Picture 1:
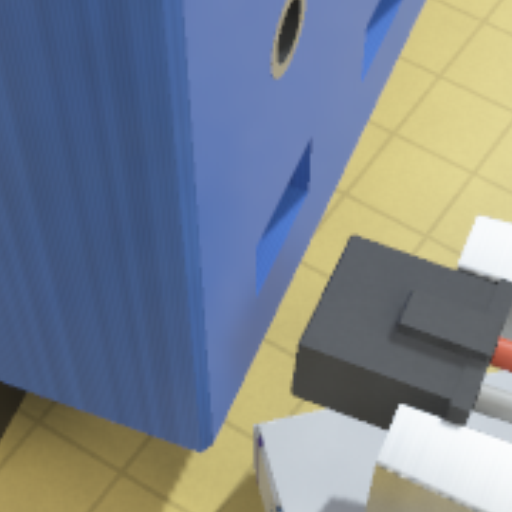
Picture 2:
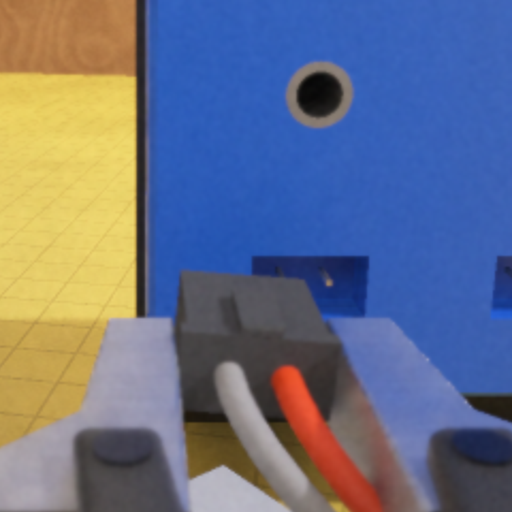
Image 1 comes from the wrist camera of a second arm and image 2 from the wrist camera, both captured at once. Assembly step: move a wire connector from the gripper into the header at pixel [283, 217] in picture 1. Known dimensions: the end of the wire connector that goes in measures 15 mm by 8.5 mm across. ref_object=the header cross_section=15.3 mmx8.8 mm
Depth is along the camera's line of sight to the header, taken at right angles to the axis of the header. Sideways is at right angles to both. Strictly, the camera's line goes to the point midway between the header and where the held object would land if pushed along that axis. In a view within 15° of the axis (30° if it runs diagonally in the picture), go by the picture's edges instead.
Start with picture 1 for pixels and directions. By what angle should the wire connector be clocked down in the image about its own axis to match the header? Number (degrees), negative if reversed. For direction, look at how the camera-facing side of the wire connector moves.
5
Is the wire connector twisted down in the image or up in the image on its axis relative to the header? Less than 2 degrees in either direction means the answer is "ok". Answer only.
up
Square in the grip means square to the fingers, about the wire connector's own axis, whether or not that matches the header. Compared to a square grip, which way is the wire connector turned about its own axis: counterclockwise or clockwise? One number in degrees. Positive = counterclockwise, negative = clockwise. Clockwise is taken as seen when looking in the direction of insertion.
-5
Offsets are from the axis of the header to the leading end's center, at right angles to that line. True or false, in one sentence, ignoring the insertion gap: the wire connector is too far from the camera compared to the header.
False, it is not too far from the camera.
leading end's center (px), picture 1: [320, 313]
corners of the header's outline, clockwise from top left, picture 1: [311, 135], [308, 191], [256, 298], [256, 246]
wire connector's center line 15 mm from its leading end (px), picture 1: [462, 365]
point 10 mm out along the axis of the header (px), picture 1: [373, 246]
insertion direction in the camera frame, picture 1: [-0.93, -0.34, 0.16]
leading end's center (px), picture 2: [237, 305]
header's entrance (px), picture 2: [309, 287]
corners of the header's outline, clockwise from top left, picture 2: [251, 255], [369, 255], [364, 318], [249, 318]
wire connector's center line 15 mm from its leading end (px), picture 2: [253, 365]
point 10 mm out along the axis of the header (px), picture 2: [325, 317]
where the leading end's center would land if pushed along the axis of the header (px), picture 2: [230, 282]
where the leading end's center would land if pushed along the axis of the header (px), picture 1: [246, 289]
